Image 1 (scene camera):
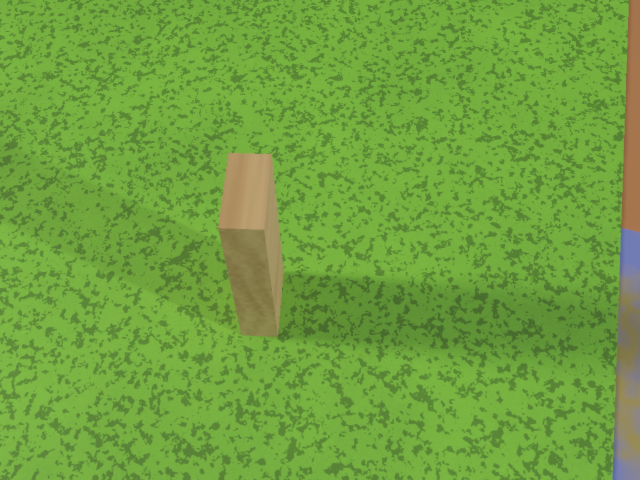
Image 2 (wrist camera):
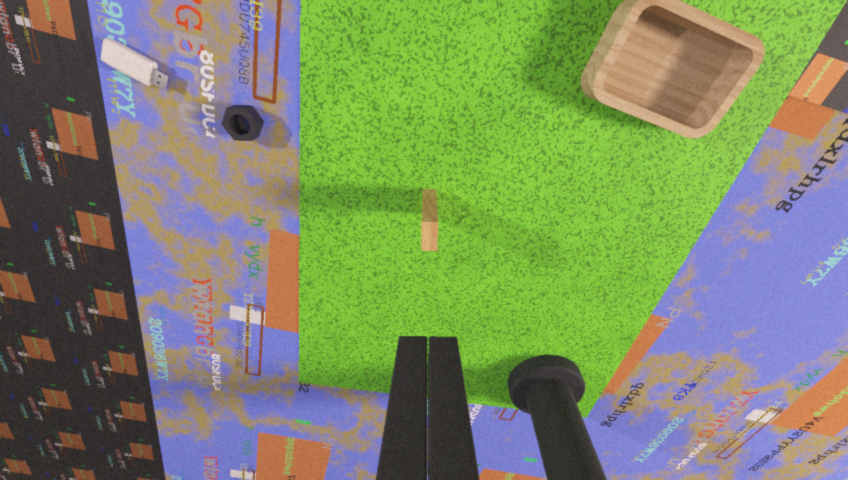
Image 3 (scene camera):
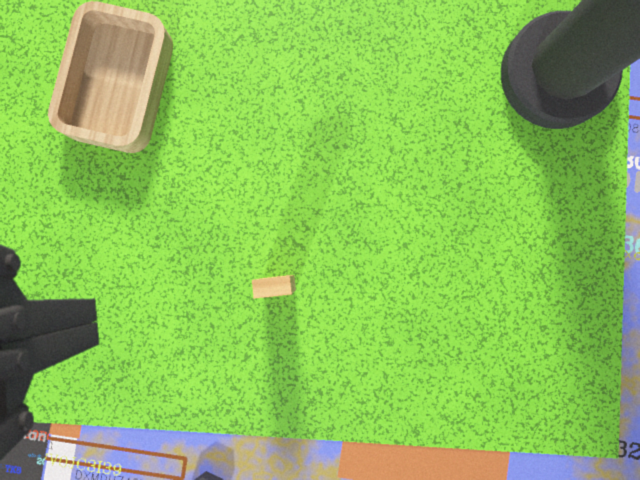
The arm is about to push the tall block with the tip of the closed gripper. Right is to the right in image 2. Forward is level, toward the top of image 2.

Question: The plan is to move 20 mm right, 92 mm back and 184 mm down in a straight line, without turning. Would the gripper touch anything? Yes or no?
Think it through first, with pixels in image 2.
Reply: Path of the gripper's tip: (427, 353) to (450, 266)
Height above the table: 235 mm to 51 mm
Nothing is in the way.
Answer: No
